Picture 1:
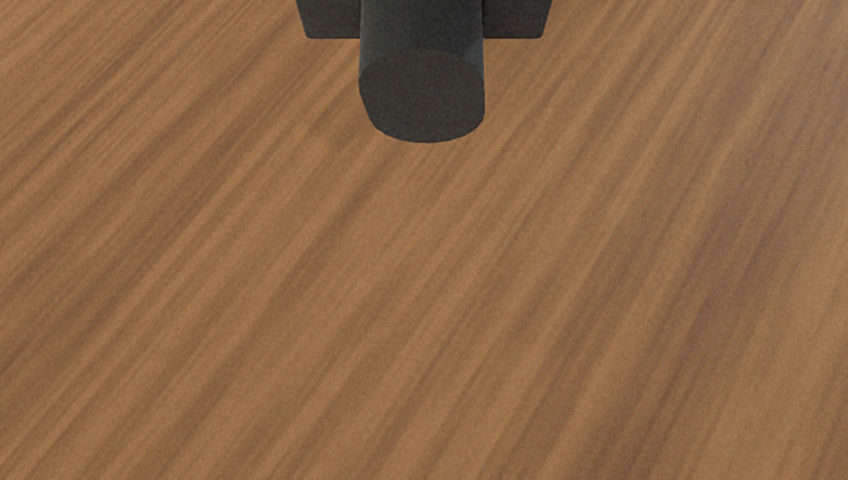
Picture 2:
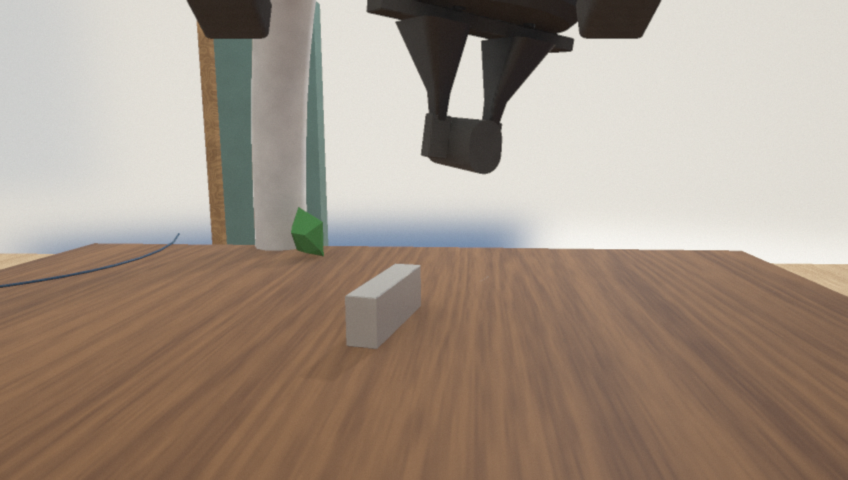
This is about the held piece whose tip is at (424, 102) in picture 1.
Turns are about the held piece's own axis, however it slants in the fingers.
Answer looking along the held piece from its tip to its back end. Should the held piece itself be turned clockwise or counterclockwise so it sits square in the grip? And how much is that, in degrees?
clockwise, 6°
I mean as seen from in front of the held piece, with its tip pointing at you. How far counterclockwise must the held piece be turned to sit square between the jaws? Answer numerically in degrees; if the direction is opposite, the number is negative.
-6
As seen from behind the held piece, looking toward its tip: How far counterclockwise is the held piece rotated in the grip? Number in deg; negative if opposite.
-6
